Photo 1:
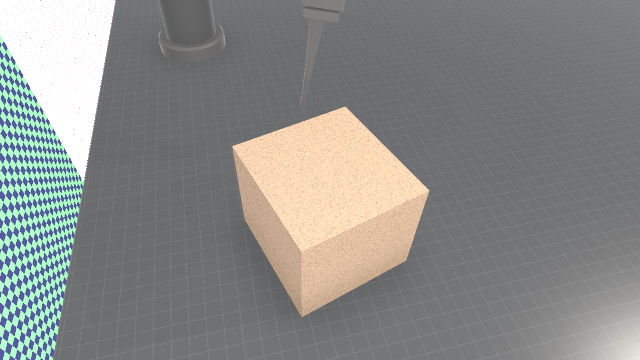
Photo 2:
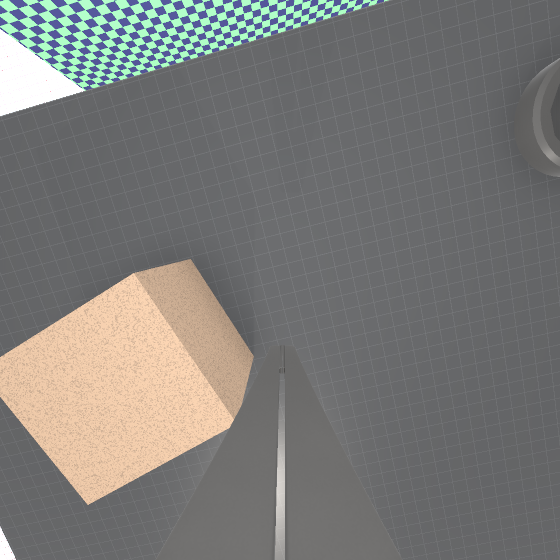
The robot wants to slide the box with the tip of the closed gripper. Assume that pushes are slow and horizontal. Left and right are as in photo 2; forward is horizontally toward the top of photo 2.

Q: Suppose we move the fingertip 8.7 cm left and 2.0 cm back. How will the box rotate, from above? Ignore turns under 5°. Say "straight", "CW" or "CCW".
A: straight

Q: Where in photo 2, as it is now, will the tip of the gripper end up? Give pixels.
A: [150, 375]

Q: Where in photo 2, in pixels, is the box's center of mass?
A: [147, 361]

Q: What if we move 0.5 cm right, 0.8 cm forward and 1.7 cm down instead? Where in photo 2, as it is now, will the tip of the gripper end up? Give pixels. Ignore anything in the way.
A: [289, 327]

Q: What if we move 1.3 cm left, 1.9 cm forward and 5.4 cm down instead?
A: [267, 300]

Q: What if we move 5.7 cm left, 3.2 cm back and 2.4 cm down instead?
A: [206, 374]

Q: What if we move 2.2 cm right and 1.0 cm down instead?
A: [314, 342]

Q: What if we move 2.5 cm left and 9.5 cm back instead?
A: [246, 476]
